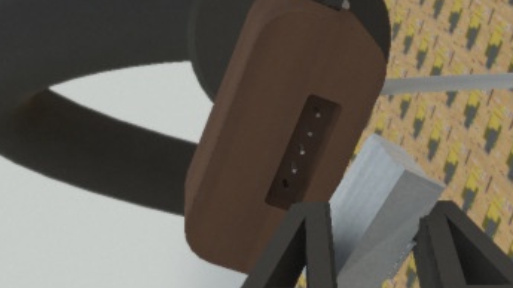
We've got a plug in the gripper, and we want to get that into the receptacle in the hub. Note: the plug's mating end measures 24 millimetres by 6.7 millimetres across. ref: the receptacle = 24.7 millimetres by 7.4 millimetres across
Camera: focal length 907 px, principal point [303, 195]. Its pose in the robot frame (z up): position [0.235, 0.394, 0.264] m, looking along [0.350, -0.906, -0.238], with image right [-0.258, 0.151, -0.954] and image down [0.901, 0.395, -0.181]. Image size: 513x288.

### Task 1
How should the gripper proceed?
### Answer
Swing the plug's rear end 5° to the left and 6° toward the viewer, pivoting on its leading end. Twist it 7° anticlockwise, as seen from its rear end. Move the plug 4.8 mm to the left and 5.0 mm away from the viewer. Then guide it straight in.
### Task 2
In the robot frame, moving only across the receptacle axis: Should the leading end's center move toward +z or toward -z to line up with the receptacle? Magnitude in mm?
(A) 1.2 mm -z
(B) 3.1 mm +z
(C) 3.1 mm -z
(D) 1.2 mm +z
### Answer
D
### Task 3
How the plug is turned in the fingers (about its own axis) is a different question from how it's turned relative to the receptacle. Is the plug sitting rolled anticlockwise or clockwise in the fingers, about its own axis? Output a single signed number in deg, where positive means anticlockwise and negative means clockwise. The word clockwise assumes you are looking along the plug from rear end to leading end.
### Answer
-31
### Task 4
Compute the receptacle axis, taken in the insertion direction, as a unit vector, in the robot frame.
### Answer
[0.00, -1.00, -0.04]
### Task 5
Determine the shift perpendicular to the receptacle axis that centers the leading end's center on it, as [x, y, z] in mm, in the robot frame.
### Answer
[6.8, -0.1, 1.2]
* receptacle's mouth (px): [303, 155]
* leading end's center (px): [349, 203]
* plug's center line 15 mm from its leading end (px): [377, 250]
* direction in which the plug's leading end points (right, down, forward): [-0.23, -0.45, 0.87]
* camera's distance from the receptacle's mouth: 18.1 cm
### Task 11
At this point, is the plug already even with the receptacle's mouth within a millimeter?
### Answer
no
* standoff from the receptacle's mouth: 39.3 mm
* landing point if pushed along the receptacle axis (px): [317, 124]
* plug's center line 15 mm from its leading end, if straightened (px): [365, 244]
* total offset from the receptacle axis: 6.9 mm
